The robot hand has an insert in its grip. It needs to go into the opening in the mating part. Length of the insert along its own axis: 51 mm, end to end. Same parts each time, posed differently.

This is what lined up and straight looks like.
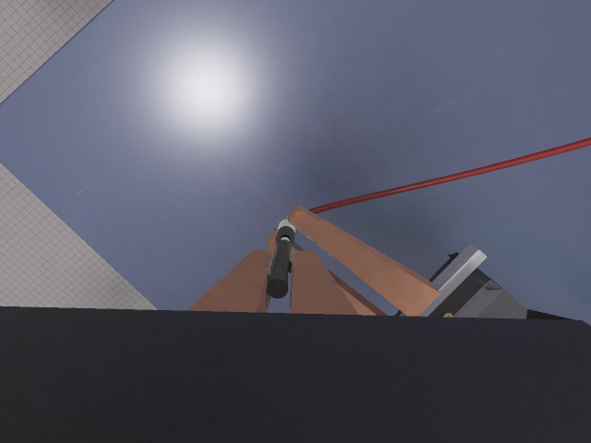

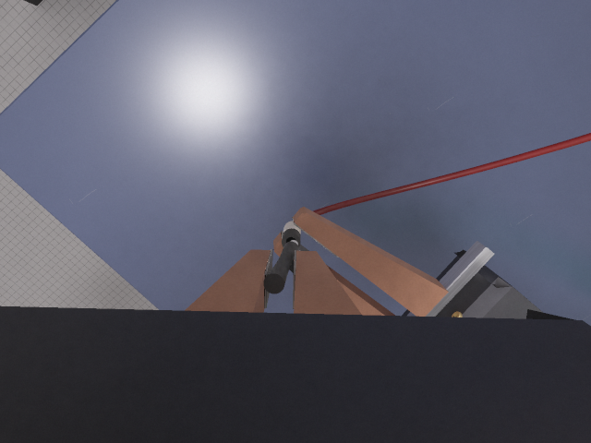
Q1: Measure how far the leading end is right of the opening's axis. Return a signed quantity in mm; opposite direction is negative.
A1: +1.0
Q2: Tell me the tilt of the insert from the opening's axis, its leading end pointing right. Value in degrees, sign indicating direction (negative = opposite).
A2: +5
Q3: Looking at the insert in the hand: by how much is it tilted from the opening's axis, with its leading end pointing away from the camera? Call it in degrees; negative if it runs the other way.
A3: +2
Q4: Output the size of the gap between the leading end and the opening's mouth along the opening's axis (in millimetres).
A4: 1.7 mm
